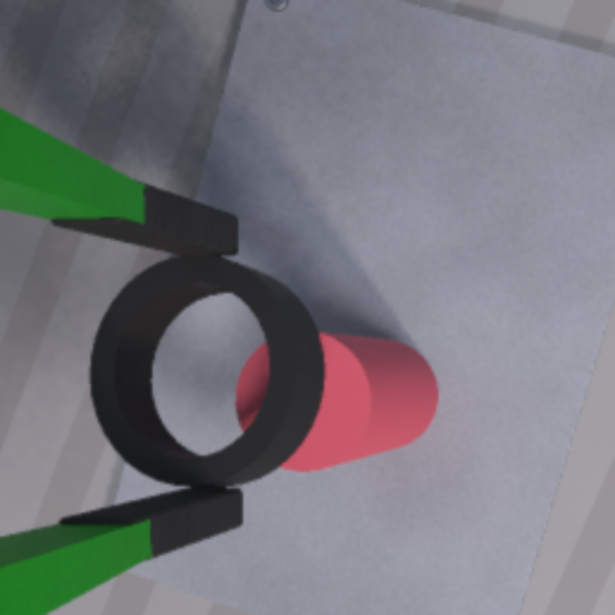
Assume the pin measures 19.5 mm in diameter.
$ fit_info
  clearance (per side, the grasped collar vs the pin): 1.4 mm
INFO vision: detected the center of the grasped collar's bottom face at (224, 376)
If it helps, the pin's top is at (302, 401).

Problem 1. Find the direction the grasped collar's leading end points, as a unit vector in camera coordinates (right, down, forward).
[0.28, 0.04, 0.96]
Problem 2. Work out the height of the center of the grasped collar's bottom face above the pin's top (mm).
5.3 mm
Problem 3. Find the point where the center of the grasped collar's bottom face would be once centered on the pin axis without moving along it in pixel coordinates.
(290, 402)
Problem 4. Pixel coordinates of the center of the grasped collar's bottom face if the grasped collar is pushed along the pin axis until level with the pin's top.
(239, 375)
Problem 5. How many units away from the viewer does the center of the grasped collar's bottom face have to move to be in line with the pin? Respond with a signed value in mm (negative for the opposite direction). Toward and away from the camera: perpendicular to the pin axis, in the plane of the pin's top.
-8.9
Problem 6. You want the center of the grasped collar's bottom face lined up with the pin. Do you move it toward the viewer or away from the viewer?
Toward
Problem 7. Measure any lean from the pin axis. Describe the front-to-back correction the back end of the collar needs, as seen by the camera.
Leaning toward the camera
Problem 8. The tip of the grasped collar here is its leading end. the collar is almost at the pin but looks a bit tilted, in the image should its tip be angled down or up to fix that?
its tip should be angled up.
